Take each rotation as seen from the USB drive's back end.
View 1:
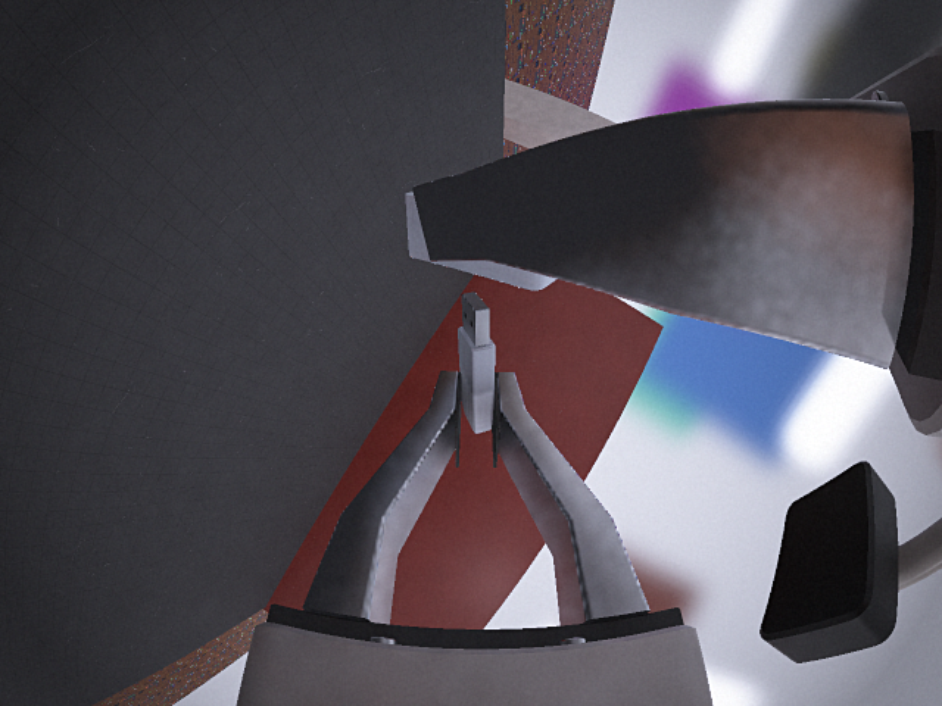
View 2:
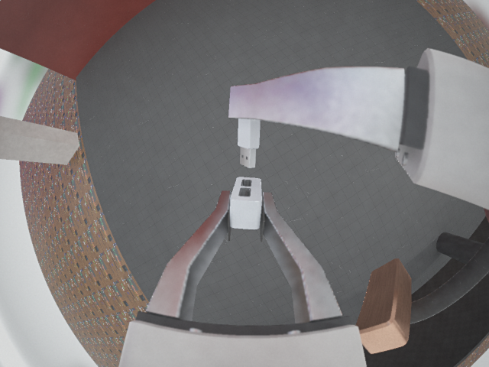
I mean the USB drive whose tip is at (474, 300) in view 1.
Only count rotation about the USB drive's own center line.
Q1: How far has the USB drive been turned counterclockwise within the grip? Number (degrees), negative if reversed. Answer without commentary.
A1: -21
